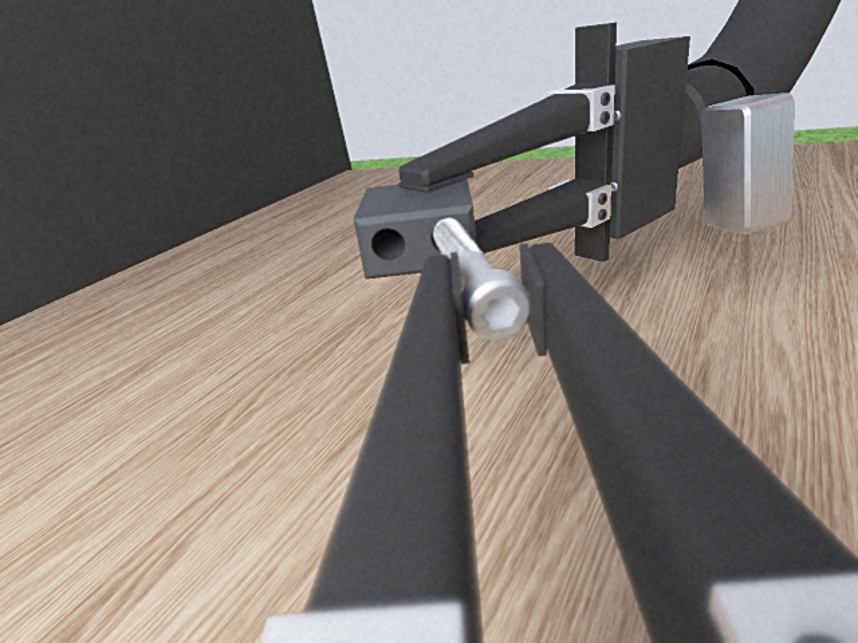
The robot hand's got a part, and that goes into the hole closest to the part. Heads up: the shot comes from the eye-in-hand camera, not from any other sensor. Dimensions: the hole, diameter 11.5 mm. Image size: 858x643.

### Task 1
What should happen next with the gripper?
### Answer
Swing the part's tail end 10.4 degrees left, pivoting on its leading end. Shift the part 3 mm away from the camera. Then slide it straight in.
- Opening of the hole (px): [448, 237]
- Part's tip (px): [447, 232]
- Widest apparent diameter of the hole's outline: 34 px
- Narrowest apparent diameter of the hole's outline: 33 px
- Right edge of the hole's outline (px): [465, 236]
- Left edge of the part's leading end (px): [433, 234]
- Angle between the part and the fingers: 10.4 degrees
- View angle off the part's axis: 21.4 degrees
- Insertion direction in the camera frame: [0.01, -0.47, 0.88]
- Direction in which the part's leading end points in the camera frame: [-0.17, -0.45, 0.88]
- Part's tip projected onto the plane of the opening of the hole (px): [447, 228]
